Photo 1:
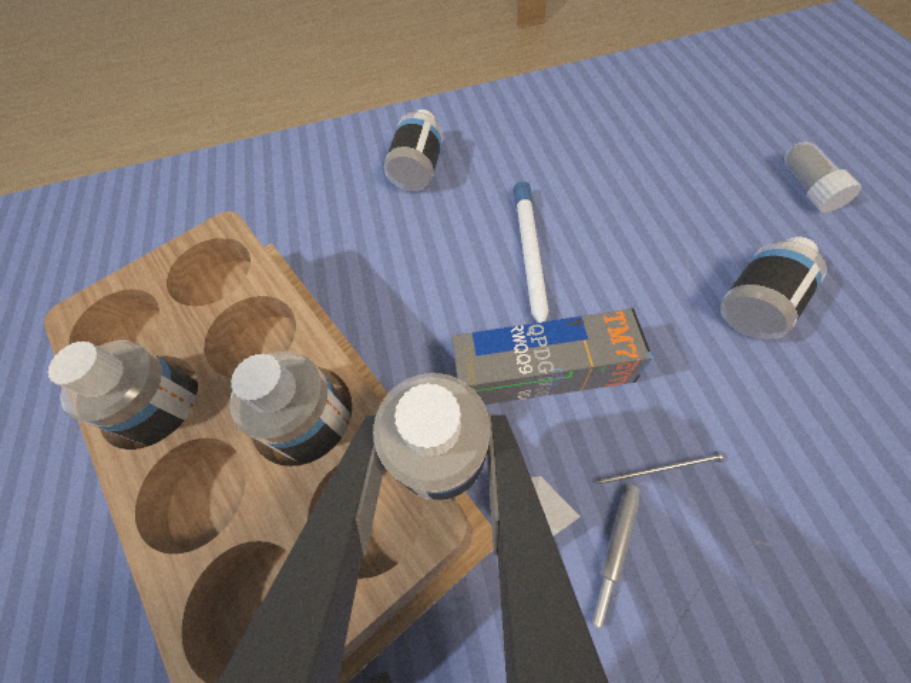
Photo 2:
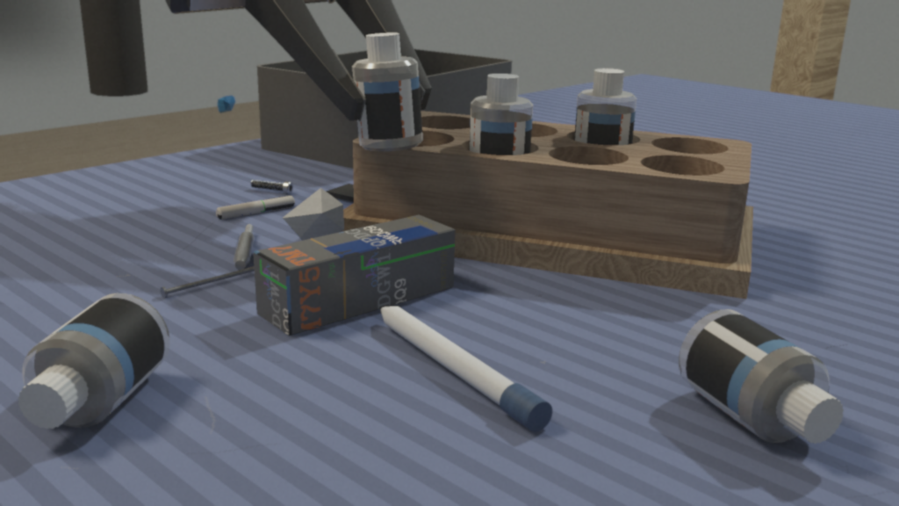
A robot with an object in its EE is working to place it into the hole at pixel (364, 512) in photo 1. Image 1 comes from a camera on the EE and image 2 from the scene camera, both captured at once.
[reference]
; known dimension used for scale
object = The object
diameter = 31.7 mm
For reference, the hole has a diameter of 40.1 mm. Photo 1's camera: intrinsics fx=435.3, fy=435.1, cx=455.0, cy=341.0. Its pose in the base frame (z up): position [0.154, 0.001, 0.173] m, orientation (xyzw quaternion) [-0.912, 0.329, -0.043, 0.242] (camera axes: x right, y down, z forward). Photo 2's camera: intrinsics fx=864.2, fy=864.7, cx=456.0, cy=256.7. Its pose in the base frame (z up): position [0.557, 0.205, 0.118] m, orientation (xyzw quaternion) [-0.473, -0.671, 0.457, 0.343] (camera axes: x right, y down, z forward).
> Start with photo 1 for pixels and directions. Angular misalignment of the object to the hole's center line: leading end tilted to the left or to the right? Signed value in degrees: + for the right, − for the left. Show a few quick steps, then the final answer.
Leading end at x=440, y=454
50 mm back along its center line: x=428, y=418
If it were straight, that would be at x=417, y=406
The difference has a component of 11.2 px to the right
At about 3.95 px/mm, that's 11.2 / 3.95 = 2.8 mm
Its tail end leans asin(2.8 / 50) = 3° that way, so its leading end points to the left
So: -3
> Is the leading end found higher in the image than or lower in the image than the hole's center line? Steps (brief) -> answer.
Leading end at x=440, y=454, hole at x=364, y=512
Gap along the axis ≈ 2.4 mm
Pushed straight in, it lands at x=440, y=455
Its miss has a component of 55.8 px toward the top of the picture
Scale that way ≈ 2.96 px/mm
Offset = 55.8 / 2.96 = 18.9 mm
So: Higher
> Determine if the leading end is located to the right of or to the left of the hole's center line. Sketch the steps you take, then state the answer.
Leading end at x=440, y=454, hole at x=364, y=512
Gap along the axis ≈ 2.4 mm
Pushed straight in, it lands at x=440, y=455
Its miss has a component of 72.8 px to the right
Scale that way ≈ 2.82 px/mm
Offset = 72.8 / 2.82 = 25.8 mm
So: Right
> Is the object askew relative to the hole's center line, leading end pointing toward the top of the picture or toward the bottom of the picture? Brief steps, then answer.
Leading end at x=440, y=454
50 mm back along its center line: x=428, y=418
If it were straight, that would be at x=417, y=406
The difference has a component of 12.7 px toward the bottom of the picture
At about 3.82 px/mm, that's 12.7 / 3.82 = 3.3 mm
Its tail end leans asin(3.3 / 50) = 4° that way, so its leading end points toward the top of the picture
So: Up
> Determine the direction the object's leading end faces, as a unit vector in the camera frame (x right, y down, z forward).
[0.02, 0.41, 0.91]
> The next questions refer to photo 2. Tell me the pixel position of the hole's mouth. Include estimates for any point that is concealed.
x=416, y=137
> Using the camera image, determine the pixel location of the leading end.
x=391, y=145
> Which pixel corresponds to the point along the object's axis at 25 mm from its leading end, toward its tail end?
x=387, y=95
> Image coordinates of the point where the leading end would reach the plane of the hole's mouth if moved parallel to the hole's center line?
x=391, y=150
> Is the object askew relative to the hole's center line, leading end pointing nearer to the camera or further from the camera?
Nearer
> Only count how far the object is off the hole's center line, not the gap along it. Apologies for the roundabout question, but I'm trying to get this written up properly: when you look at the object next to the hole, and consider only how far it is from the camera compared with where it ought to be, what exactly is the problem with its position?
It's too close to the camera
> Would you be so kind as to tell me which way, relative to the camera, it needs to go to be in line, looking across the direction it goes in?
Away from the camera
